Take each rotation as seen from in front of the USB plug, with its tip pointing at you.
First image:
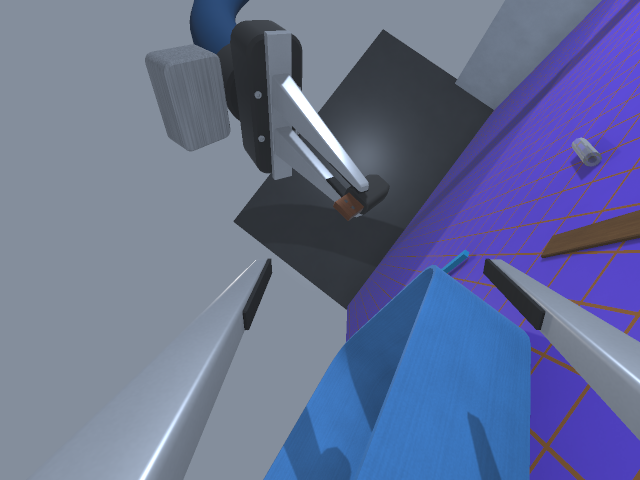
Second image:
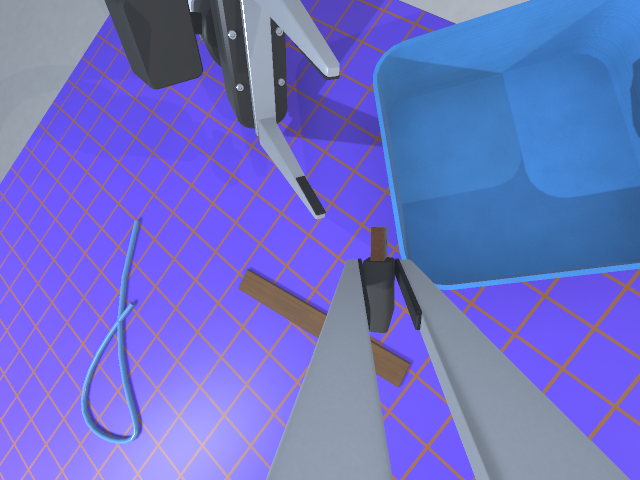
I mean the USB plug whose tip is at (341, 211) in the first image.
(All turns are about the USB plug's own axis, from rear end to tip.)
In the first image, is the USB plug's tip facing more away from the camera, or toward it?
toward
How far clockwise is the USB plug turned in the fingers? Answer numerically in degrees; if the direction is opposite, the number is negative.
16
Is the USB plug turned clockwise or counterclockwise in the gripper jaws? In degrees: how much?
16° clockwise
